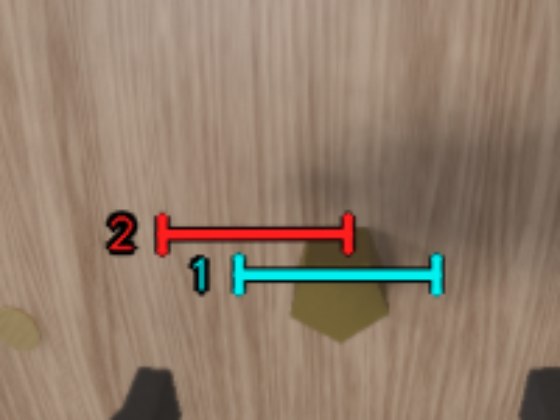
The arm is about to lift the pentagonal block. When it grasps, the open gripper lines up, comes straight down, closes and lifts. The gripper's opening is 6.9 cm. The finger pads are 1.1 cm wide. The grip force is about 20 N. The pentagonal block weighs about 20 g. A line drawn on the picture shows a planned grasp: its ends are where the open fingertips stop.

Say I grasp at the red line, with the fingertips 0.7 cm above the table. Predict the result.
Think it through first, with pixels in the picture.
Open fingertips: (162, 234) and (348, 233)
Way in: a finger hits the pentagonal block at (349, 277).
Answer: A finger hits the pentagonal block on the way in.
